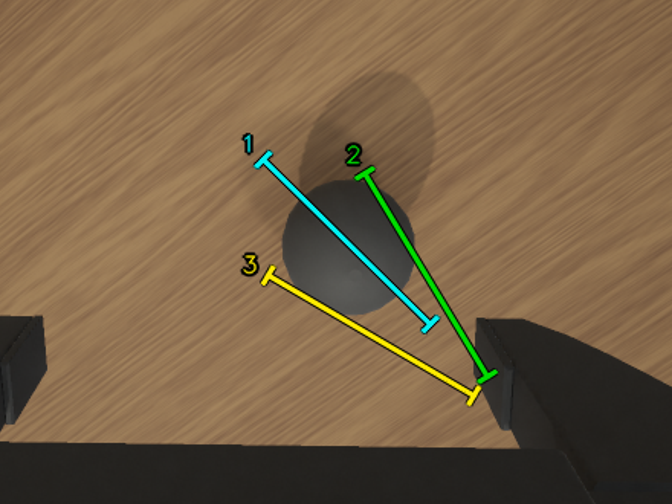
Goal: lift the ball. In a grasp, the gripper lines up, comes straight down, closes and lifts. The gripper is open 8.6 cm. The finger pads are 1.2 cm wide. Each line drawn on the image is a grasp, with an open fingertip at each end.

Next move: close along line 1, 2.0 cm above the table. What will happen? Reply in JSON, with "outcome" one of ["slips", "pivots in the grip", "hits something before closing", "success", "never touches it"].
{"outcome": "success"}
